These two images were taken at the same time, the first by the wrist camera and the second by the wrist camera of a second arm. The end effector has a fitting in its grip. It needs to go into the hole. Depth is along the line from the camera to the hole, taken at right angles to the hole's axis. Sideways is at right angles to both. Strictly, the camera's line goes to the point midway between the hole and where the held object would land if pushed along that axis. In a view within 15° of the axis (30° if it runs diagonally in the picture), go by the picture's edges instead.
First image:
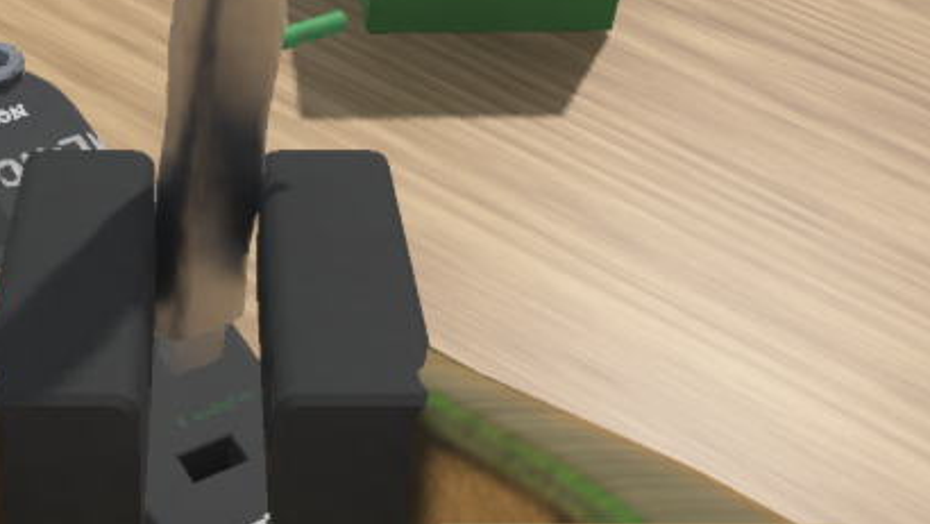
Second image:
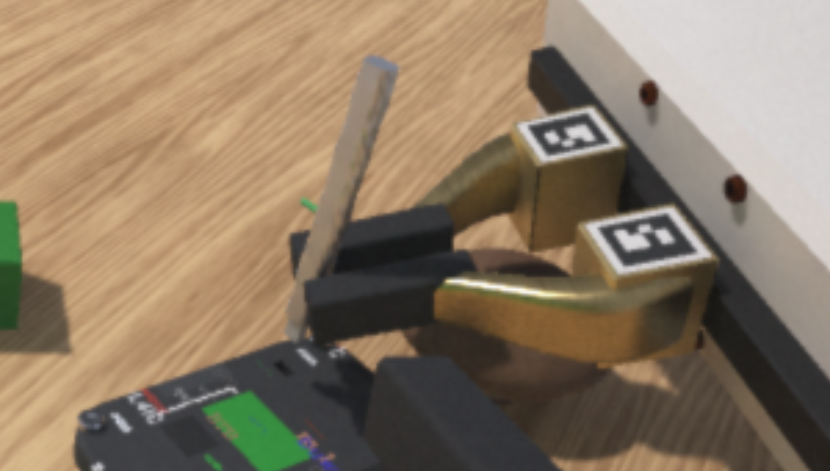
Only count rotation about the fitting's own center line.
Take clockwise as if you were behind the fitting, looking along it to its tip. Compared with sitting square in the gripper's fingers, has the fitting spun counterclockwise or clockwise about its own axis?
Counterclockwise

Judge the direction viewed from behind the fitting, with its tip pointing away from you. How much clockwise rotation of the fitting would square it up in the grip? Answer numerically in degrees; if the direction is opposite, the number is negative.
+29.1

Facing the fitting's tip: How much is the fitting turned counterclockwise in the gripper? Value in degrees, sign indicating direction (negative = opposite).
-29.1
